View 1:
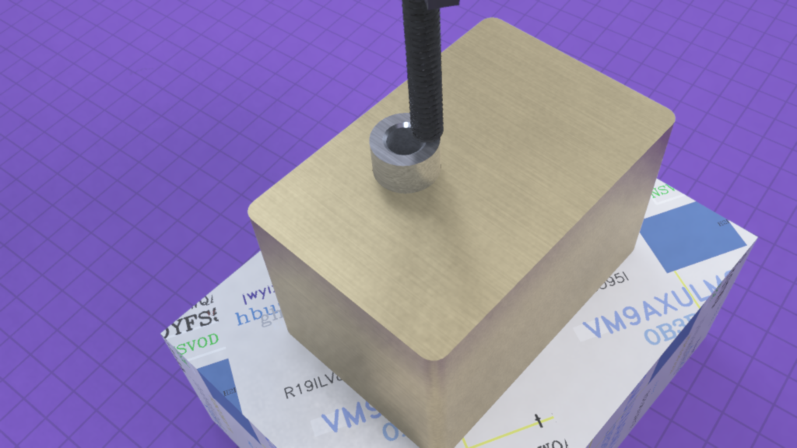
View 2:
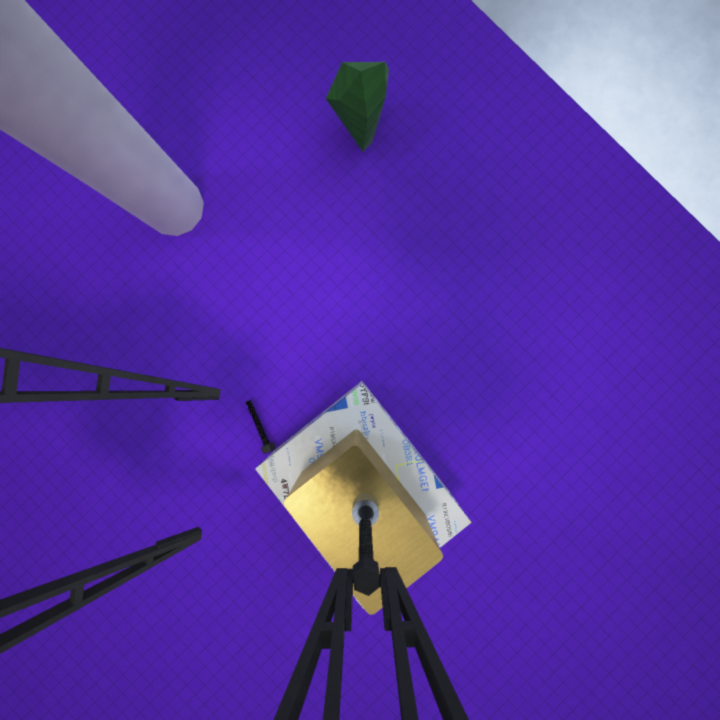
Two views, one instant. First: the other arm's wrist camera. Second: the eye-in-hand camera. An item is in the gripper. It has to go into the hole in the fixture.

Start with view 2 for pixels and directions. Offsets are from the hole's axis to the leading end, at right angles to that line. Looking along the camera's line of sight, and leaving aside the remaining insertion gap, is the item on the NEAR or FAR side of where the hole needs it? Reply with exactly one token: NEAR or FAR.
FAR
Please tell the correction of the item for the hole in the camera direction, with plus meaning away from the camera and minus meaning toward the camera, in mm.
-4 mm
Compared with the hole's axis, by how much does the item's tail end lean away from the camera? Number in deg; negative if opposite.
-1
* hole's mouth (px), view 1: (404, 138)
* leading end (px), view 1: (427, 131)
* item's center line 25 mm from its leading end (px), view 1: (421, 22)
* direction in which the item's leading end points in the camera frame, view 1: [0.06, 0.59, 0.81]
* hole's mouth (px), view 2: (365, 513)
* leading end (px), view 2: (365, 523)
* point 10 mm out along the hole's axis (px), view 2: (365, 523)
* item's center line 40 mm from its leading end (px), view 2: (366, 576)
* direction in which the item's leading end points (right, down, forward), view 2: [0.01, 0.04, 1.00]
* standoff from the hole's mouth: 1 mm
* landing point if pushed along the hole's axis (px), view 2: (365, 522)
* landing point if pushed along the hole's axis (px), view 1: (427, 135)
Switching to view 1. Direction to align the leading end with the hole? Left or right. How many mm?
left, 4 mm
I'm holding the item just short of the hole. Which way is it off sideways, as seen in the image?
Right.
